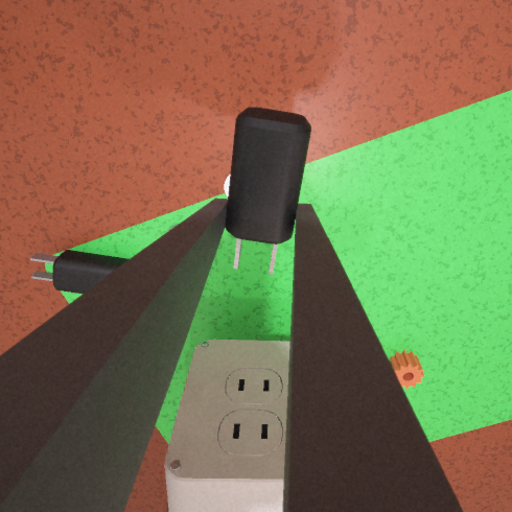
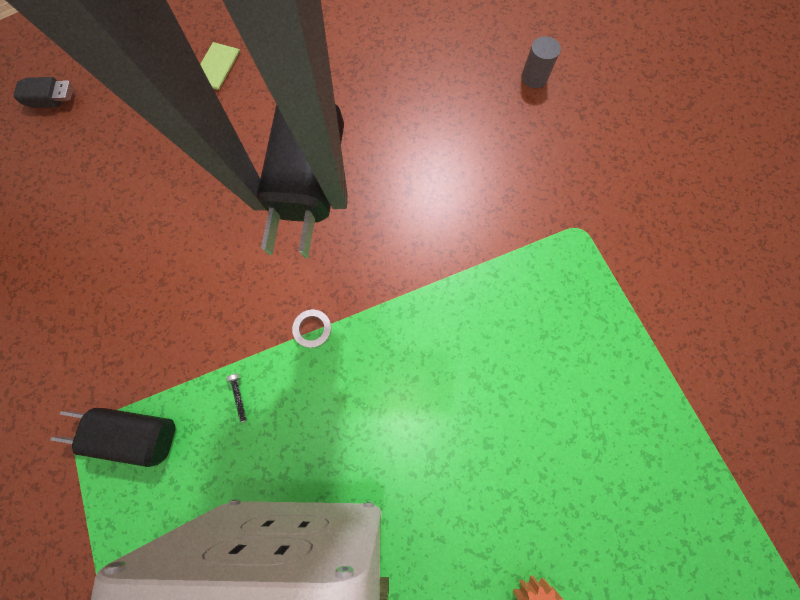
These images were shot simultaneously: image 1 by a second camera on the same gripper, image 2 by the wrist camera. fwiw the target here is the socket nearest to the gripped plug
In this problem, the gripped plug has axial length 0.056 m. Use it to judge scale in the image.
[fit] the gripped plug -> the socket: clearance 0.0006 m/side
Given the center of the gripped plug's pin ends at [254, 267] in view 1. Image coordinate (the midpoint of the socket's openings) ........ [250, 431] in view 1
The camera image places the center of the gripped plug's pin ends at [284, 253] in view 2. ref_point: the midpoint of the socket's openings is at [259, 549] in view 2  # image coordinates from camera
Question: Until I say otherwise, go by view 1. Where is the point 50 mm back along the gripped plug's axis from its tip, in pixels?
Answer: [272, 135]
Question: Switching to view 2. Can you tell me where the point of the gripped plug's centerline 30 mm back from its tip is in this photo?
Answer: [300, 173]
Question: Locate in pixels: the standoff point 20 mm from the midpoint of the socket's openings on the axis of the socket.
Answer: [267, 473]
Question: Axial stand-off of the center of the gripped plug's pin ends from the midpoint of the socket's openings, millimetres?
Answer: 88.7 mm
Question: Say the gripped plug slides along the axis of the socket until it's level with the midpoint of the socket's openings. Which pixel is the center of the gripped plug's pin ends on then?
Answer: [255, 554]
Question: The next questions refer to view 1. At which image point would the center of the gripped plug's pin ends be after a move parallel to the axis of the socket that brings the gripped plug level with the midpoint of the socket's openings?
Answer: [250, 438]
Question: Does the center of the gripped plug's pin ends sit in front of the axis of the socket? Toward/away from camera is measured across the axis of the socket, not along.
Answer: Yes
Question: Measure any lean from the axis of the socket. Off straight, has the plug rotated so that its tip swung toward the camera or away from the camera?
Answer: Away from the camera
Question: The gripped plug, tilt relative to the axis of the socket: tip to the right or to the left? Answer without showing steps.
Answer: Left
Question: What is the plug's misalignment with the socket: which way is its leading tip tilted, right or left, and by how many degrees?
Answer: Left, 6 degrees
